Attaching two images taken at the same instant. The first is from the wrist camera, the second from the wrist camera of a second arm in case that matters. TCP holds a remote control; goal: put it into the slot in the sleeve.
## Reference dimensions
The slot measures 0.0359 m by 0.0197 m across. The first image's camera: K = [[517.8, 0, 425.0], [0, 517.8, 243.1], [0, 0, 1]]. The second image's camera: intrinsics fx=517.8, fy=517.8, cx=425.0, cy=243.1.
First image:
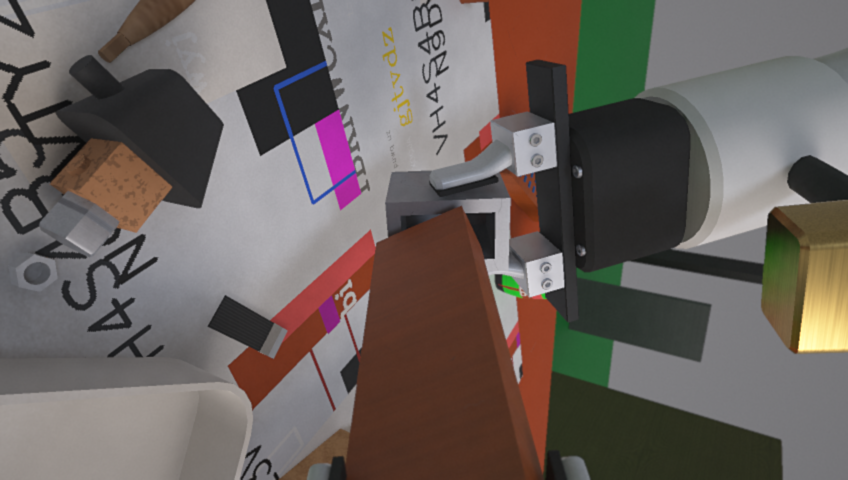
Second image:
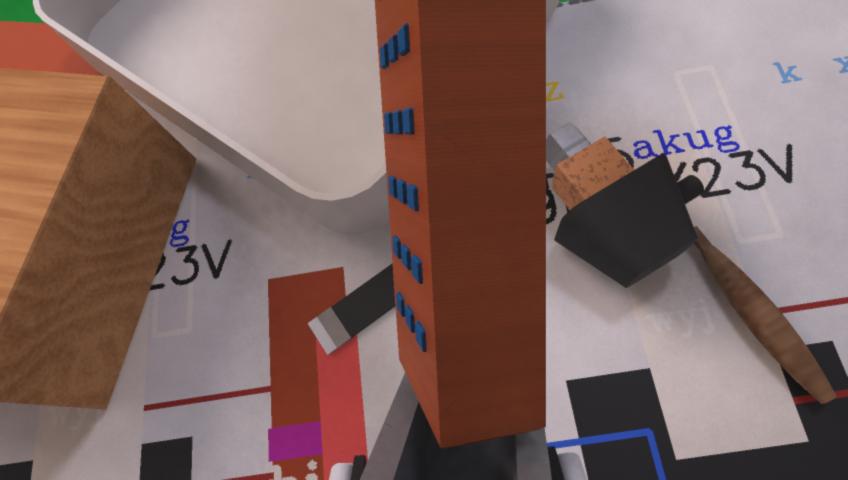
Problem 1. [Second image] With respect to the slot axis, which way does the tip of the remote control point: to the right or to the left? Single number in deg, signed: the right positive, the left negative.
1

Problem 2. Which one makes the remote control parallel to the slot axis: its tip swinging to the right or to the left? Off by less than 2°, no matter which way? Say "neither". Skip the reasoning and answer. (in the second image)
neither

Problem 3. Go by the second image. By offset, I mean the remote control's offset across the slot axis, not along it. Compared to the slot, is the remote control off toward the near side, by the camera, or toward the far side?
Toward the far side, 7.6 mm.

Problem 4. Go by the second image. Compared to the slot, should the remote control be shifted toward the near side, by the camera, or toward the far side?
Toward the near side, 7.6 mm.

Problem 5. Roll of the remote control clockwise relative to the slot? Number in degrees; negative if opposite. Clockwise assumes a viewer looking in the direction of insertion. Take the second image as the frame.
-23

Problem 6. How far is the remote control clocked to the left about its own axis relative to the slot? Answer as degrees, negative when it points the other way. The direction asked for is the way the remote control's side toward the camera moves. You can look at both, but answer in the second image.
-23

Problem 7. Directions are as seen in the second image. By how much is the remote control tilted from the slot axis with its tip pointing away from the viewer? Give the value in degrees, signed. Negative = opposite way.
1
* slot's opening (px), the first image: (448, 237)
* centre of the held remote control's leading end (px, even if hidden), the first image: (428, 243)
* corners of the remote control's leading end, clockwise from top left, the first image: (379, 242), (460, 207), (477, 244), (399, 277)
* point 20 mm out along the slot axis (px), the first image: (450, 261)
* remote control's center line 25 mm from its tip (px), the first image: (431, 276)
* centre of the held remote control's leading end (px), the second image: (462, 392)
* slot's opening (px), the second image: (462, 430)
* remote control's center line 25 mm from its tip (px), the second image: (457, 272)
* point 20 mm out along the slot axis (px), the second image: (460, 329)
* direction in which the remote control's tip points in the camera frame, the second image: [0.05, 0.97, 0.22]
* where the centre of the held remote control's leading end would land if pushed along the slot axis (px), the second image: (462, 409)
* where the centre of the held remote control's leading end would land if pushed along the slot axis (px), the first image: (428, 239)
